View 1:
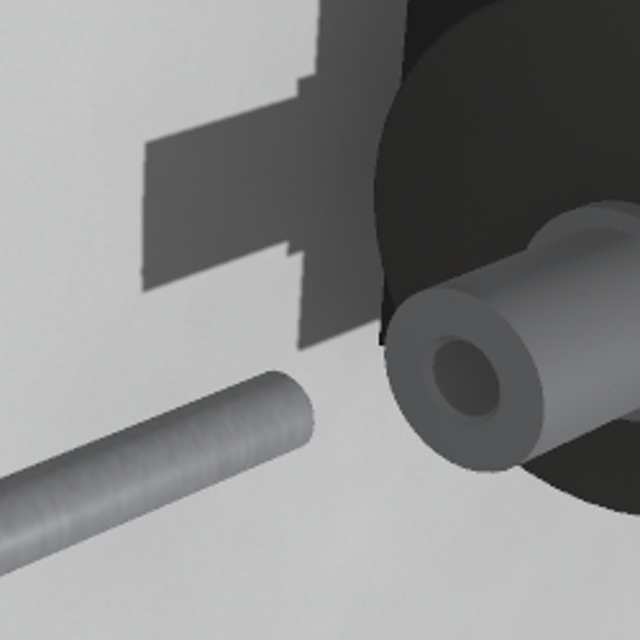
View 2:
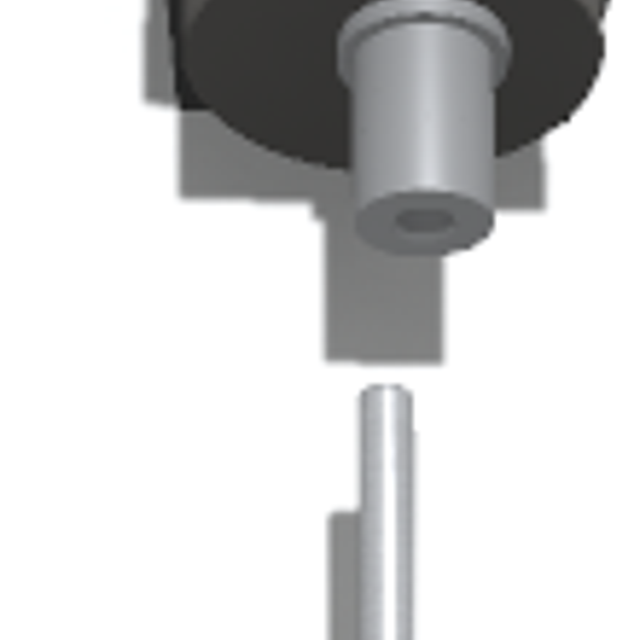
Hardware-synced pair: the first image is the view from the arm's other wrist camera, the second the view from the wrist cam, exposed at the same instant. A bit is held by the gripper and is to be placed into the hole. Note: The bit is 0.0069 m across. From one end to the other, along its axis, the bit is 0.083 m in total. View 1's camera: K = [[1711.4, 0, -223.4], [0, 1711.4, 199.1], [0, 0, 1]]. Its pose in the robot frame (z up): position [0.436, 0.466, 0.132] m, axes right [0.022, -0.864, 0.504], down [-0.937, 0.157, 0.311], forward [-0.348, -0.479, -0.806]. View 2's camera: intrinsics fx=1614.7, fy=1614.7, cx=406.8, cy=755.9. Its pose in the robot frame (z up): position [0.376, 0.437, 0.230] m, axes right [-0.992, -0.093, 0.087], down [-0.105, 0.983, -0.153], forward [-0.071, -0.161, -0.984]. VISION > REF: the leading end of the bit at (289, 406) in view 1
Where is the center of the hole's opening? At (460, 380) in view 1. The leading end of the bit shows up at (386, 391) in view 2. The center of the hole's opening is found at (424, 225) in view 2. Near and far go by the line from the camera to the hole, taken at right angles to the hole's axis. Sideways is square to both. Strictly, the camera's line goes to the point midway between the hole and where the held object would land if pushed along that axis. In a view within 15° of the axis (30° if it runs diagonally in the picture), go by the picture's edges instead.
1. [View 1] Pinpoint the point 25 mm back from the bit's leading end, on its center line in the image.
(58, 502)
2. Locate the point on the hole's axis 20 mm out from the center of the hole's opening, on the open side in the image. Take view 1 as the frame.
(303, 448)
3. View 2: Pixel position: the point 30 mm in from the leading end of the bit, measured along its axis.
(387, 629)
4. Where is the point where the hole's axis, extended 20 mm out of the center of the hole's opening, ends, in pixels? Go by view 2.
(425, 377)
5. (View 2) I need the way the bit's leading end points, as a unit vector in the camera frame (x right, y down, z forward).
[-0.01, -0.99, 0.15]
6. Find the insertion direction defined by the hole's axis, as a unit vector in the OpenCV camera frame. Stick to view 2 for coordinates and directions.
[-0.01, -0.99, 0.15]
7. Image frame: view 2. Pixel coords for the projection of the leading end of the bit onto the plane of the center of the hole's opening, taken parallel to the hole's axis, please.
(385, 223)
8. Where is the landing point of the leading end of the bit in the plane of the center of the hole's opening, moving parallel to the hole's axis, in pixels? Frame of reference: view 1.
(465, 333)
